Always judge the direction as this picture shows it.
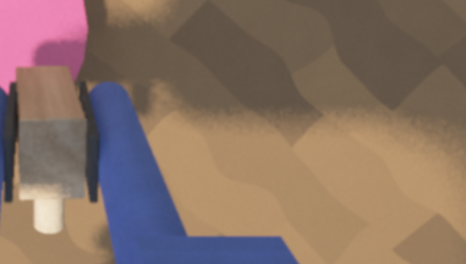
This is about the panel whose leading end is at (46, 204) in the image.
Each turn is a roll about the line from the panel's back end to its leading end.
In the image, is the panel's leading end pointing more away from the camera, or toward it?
away
